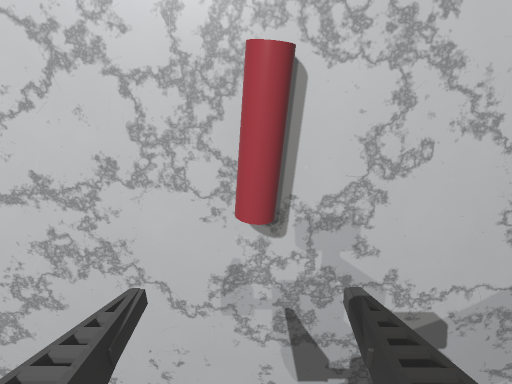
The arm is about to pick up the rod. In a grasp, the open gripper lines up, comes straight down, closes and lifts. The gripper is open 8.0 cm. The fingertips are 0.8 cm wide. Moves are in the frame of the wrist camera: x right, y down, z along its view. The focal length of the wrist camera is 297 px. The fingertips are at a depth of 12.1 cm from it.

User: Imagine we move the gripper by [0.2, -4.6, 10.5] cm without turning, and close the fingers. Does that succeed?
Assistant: No

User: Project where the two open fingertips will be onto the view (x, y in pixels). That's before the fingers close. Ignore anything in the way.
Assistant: [199, 187] and [304, 185]

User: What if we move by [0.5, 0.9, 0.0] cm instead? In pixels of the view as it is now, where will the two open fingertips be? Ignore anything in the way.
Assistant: [158, 317] and [355, 317]

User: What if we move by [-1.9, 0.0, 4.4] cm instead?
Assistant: [141, 268] and [284, 267]

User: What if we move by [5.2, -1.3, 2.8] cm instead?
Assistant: [269, 249] and [431, 248]
